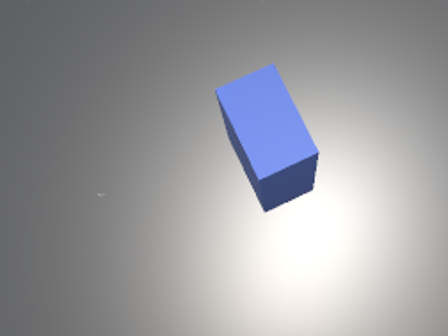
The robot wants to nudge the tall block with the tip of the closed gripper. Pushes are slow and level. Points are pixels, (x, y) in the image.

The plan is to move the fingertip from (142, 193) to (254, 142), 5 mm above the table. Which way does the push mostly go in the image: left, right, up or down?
right

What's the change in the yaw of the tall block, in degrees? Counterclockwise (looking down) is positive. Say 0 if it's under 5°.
-46
